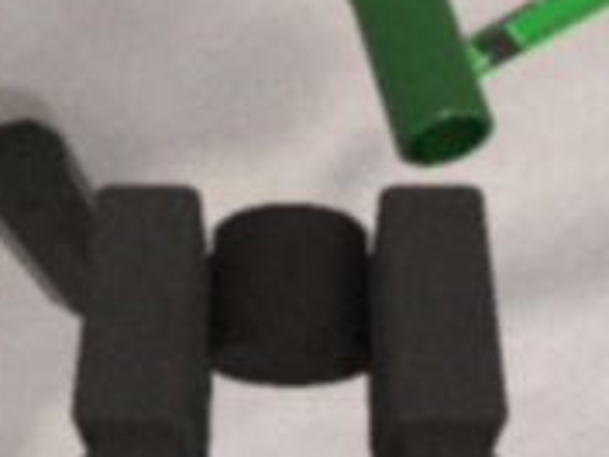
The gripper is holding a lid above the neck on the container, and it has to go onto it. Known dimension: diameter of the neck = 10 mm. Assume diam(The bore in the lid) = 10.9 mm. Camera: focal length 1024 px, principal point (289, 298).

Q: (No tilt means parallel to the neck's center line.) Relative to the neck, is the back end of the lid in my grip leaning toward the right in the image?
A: No
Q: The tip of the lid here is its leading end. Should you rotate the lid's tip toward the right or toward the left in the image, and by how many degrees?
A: Toward the left, 13°
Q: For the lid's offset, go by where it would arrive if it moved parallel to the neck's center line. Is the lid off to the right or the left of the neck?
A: It's off to the left.
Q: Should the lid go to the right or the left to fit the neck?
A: It should go to the right.
